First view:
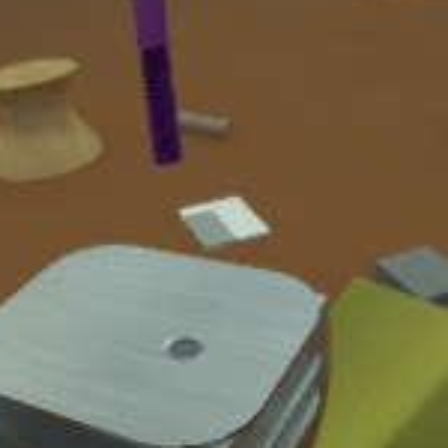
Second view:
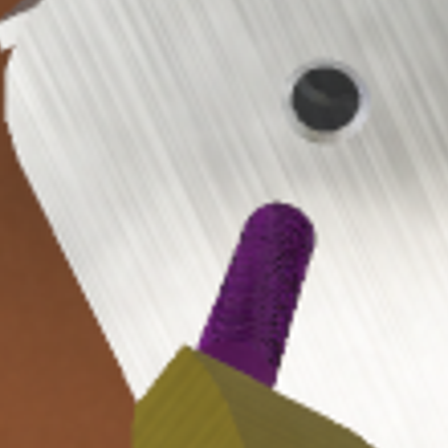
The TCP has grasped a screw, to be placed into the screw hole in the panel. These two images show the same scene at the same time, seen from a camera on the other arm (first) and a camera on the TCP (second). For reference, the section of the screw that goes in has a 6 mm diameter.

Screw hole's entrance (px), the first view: [184, 345]
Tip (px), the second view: [280, 233]
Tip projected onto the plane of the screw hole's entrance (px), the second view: [319, 85]
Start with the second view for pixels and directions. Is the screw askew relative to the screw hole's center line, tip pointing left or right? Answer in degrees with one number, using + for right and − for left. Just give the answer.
2
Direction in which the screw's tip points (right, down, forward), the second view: [0.29, -0.37, 0.88]
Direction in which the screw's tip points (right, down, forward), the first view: [0.10, 0.90, 0.43]
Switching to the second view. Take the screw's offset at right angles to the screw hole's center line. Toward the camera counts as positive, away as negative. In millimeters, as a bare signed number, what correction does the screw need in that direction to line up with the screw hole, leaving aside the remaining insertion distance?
-1.7
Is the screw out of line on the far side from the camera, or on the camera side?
On the camera side, 1.7 mm.
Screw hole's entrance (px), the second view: [325, 102]
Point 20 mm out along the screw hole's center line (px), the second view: [310, 160]
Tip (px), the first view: [168, 160]
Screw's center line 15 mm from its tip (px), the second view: [249, 323]
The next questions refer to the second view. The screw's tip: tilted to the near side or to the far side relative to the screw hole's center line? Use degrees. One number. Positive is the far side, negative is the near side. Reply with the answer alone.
-5
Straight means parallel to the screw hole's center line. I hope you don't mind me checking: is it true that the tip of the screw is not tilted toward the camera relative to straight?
No
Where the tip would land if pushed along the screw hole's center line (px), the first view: [191, 348]
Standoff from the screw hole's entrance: 44.5 mm
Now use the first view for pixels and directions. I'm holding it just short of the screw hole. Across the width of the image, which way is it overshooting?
To the right.
